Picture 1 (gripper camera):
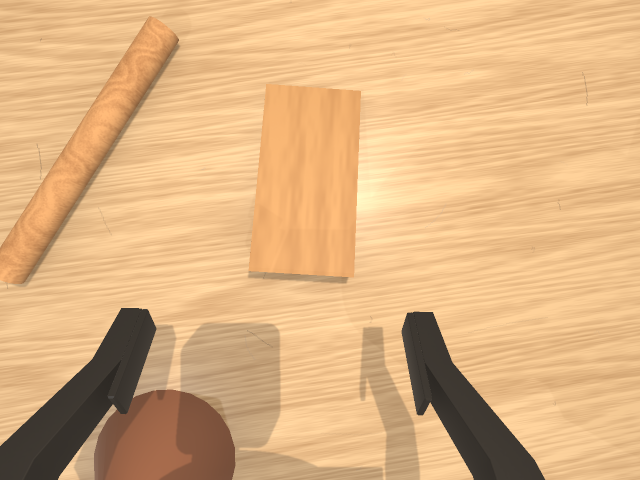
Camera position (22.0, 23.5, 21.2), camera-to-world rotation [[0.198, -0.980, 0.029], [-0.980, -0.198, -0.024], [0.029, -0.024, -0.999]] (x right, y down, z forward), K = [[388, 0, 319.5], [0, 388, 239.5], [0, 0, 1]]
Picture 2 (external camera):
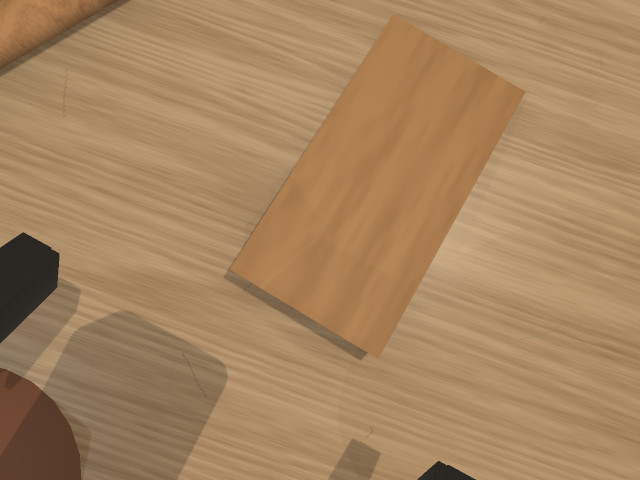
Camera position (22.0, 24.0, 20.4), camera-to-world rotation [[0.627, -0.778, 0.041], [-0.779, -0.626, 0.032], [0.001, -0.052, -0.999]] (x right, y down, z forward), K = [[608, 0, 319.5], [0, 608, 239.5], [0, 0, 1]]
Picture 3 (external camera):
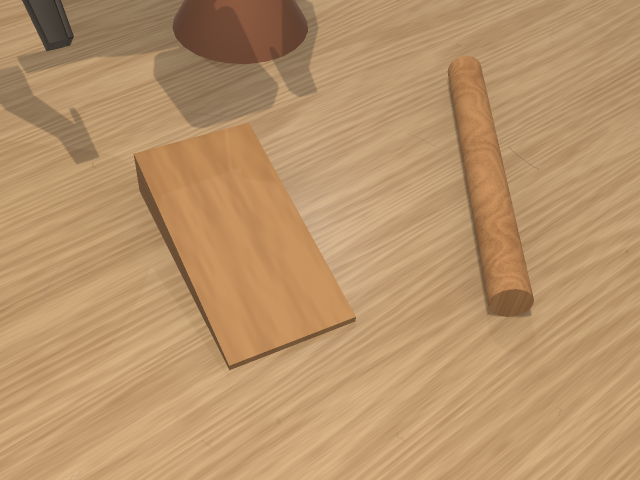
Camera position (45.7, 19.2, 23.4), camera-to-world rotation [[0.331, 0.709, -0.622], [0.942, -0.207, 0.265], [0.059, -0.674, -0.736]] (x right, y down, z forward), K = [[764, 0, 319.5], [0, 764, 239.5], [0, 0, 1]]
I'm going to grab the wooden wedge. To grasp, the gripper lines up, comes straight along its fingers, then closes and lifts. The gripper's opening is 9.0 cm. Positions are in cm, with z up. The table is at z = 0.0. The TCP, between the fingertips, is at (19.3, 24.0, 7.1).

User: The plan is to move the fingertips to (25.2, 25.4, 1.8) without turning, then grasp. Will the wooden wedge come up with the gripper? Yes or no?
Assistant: No

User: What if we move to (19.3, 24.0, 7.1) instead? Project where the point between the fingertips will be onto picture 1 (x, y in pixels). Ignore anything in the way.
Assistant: (279, 319)

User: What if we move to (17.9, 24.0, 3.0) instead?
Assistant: (280, 331)
